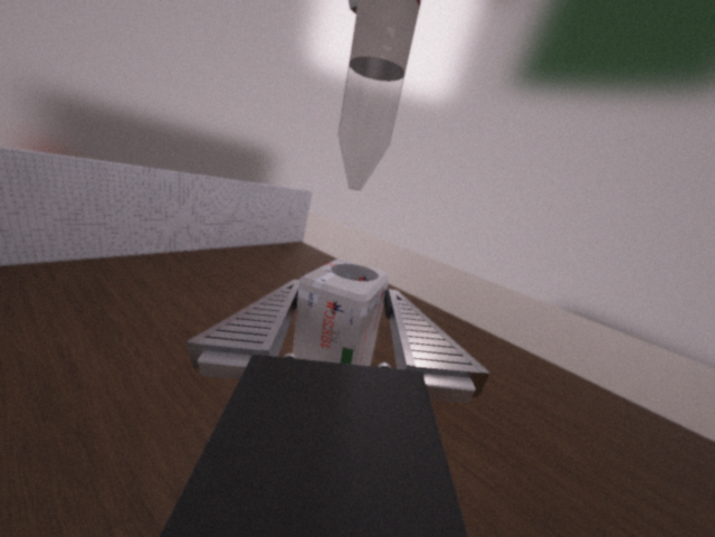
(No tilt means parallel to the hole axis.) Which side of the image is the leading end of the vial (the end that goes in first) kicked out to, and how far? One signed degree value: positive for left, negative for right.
2°

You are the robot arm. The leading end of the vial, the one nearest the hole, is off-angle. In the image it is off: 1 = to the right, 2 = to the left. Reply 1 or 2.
2

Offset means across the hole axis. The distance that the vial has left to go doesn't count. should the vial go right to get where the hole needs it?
yes

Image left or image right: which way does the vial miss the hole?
Image left
